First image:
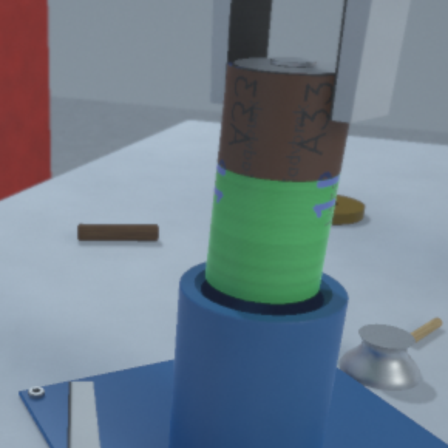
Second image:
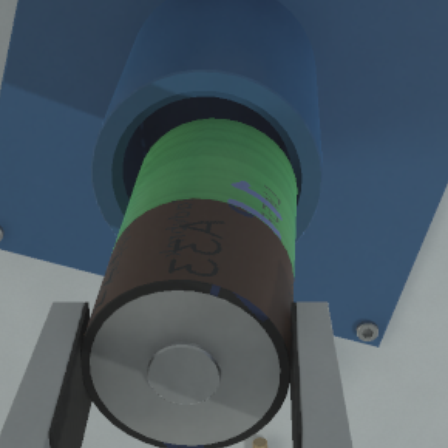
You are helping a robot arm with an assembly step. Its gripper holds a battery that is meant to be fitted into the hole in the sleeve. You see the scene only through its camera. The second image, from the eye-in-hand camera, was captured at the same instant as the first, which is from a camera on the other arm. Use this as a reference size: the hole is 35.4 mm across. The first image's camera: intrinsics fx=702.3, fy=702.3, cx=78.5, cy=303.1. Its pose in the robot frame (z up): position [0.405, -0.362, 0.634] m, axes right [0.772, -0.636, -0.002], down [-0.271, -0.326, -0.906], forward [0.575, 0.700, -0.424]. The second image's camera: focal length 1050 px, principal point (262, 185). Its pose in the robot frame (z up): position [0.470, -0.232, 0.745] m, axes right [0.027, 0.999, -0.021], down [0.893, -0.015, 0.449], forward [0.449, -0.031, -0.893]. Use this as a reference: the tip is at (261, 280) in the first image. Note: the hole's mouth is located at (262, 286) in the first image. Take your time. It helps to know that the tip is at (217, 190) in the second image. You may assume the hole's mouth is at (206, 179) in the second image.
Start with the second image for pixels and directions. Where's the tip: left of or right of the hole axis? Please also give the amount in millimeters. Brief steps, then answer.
Tip at (217, 190), hole at (206, 179)
Gap along the axis ≈ 0.5 mm
Pushed straight in, it lands at (217, 189)
Its miss has a component of 12.3 px right
Scale that way ≈ 4.84 px/mm
Offset = 12.3 / 4.84 = 2.5 mm
=> right, 2.5 mm
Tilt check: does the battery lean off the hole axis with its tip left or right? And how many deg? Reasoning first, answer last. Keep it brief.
Tip at (217, 190)
50 mm back along its center line: (192, 330)
If it were straight, that would be at (199, 328)
The difference has a component of 7.1 px left
At about 6.08 px/mm, that's 7.1 / 6.08 = 1.2 mm
Its rear end leans asin(1.2 / 50) = 1° that way, so its tip points right
=> right, 1°
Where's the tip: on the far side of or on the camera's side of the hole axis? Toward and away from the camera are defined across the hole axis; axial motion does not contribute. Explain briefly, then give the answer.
The second image: tip at (217, 190), hole at (206, 179)
The first image: tip at (261, 280), hole at (262, 286)
Let g be the gap along the axis, d the offset away from the second image's camera, and s the offset to the right in the second image
s ≈ 2.5 mm
In the second image it looks 1.9 mm out along the axis: 0.45 g + 0.89 d - 0.01 s = 1.9
In the first image it looks 1.7 mm out along the axis: 0.92 g + 0.28 d + 0.27 s = 1.7
Solving: g = 0.5 mm, d = 1.9 mm
=> far side
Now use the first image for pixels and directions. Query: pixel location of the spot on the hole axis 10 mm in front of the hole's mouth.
(265, 254)
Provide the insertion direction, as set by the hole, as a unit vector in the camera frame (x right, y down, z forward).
[0.00, 0.91, 0.42]
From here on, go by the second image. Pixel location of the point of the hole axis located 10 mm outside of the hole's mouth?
(203, 202)
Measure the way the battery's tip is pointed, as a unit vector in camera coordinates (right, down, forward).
[0.05, -0.45, 0.89]
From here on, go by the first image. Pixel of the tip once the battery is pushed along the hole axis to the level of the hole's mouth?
(261, 281)
